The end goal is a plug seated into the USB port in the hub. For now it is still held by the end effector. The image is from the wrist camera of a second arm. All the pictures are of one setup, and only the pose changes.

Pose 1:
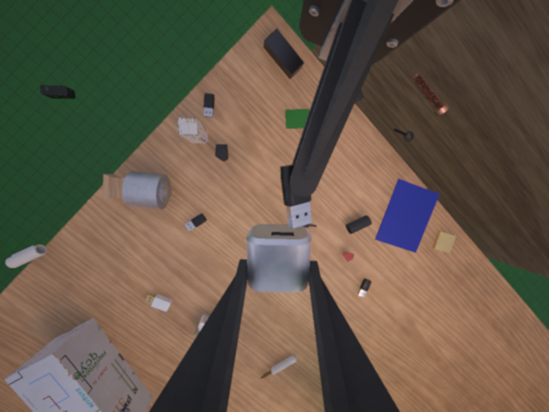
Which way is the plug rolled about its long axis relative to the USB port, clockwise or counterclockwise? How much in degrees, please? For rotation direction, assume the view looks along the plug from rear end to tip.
counterclockwise, 29.4 deg
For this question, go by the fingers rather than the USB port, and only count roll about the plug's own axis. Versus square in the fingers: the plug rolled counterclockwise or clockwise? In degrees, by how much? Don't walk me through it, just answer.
counterclockwise, 29.7 deg
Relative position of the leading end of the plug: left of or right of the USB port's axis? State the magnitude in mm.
right, 9 mm
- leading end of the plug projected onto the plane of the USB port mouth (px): (299, 234)
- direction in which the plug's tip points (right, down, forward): [0.14, 0.96, 0.24]
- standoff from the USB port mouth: 6 mm

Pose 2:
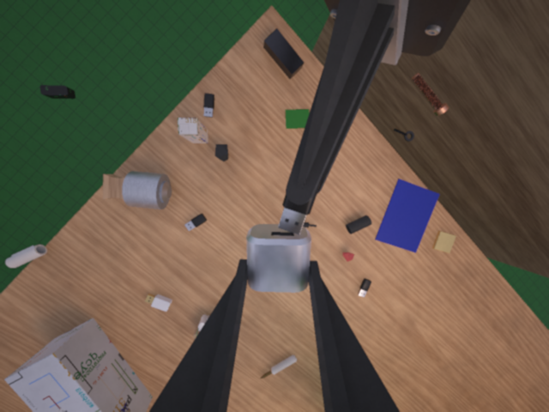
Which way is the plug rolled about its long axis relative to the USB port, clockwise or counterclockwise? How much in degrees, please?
clockwise, 9.1 deg
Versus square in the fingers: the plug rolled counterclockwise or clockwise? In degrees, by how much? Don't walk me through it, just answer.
counterclockwise, 16.1 deg
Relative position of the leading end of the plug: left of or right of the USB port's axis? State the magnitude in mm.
right, 3 mm
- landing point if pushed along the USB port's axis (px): (288, 234)
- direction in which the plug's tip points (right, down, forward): [-0.27, 0.91, 0.30]
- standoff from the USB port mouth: 3 mm

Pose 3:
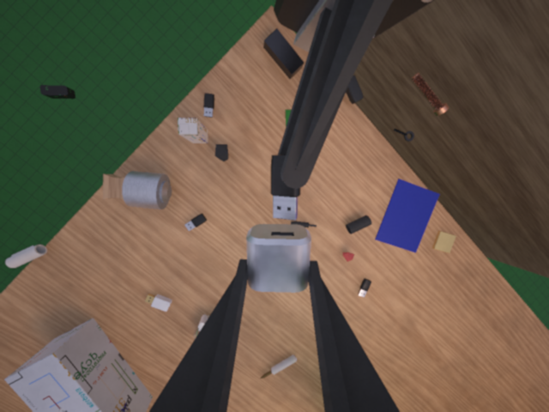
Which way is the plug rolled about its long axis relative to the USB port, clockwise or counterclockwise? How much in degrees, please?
clockwise, 18.2 deg
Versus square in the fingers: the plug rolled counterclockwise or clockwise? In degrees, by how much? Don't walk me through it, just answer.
clockwise, 30.2 deg
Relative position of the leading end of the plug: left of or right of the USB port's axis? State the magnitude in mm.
right, 1 mm
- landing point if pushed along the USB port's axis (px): (284, 235)
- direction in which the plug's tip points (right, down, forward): [0.00, 0.96, 0.27]
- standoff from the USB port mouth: 10 mm

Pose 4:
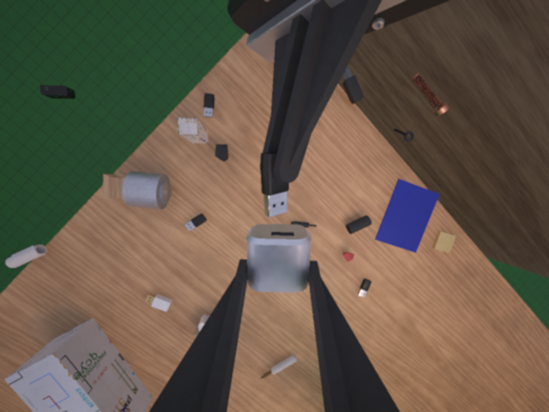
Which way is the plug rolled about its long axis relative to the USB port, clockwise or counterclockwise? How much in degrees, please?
counterclockwise, 37.6 deg
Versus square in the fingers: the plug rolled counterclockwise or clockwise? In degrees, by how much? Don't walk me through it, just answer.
0.0 deg
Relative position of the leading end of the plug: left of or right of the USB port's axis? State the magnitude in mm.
left, 4 mm
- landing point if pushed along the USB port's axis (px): (275, 232)
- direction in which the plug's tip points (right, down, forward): [0.03, 0.93, 0.36]
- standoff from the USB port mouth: 11 mm

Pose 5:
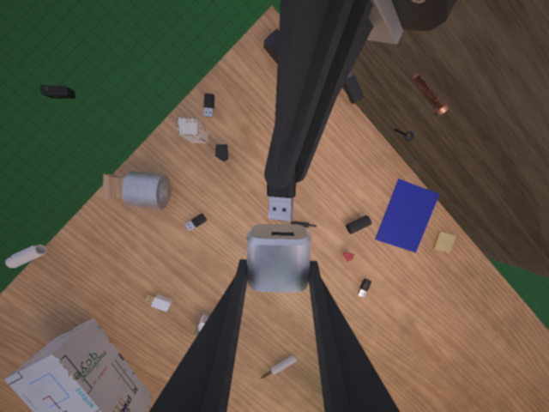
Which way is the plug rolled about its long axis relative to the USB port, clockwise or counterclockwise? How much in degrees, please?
clockwise, 20.9 deg
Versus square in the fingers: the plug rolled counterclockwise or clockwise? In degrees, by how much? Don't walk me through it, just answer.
counterclockwise, 15.2 deg
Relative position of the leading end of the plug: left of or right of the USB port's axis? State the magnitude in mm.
left, 1 mm
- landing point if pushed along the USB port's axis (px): (280, 234)
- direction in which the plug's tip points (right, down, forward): [-0.02, 0.98, 0.20]
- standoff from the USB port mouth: 9 mm

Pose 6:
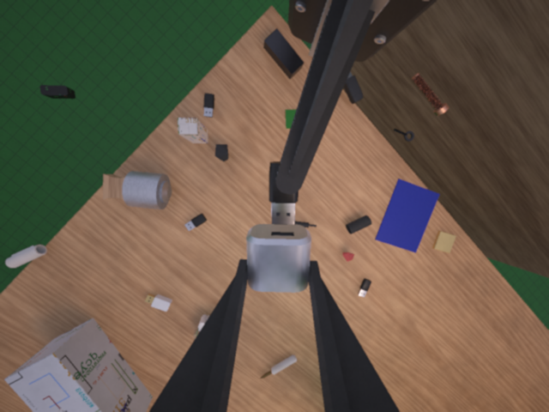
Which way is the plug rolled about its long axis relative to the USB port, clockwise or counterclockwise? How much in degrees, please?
0.0 deg
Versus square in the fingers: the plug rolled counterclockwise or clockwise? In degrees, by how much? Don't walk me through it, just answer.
0.0 deg
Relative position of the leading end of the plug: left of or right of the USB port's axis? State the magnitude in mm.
0 mm
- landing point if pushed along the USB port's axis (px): (282, 233)
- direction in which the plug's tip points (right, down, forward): [-0.01, 0.95, 0.32]
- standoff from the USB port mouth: 6 mm

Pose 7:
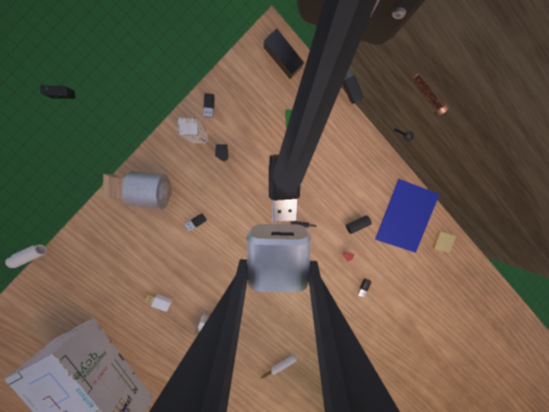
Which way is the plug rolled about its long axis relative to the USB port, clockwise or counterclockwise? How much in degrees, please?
counterclockwise, 10.5 deg
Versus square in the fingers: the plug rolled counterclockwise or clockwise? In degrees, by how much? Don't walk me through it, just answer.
counterclockwise, 17.2 deg
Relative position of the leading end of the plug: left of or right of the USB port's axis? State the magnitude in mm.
0 mm
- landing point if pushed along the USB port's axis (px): (283, 238)
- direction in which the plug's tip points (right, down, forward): [0.00, 0.91, 0.42]
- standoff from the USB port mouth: 10 mm
